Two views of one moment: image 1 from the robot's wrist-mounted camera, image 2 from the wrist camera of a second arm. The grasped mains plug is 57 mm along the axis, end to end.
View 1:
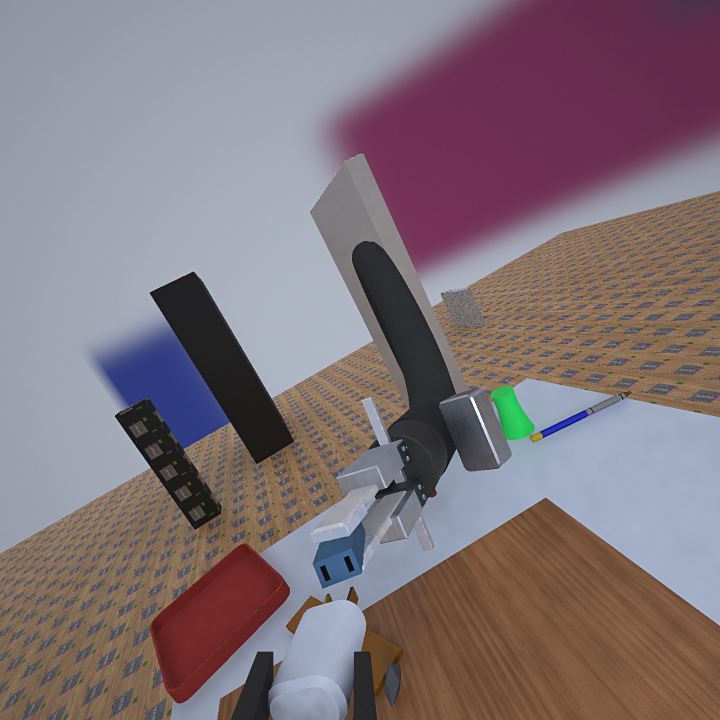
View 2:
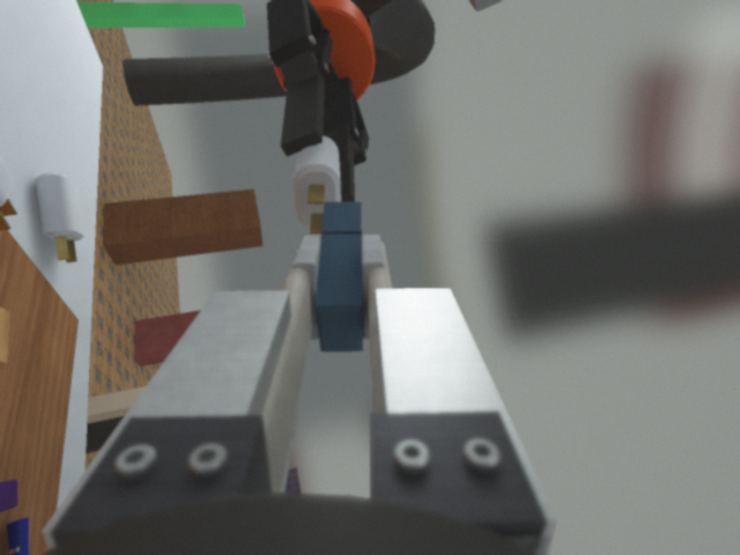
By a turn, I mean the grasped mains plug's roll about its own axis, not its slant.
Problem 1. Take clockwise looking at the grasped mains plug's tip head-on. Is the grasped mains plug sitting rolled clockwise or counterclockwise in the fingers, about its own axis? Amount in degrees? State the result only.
24 degrees clockwise

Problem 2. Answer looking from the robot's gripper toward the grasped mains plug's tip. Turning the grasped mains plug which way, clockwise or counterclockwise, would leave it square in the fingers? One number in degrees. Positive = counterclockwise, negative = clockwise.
-24

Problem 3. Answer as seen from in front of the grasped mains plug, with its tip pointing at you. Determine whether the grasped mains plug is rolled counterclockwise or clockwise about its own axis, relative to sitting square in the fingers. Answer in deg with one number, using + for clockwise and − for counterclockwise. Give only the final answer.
24
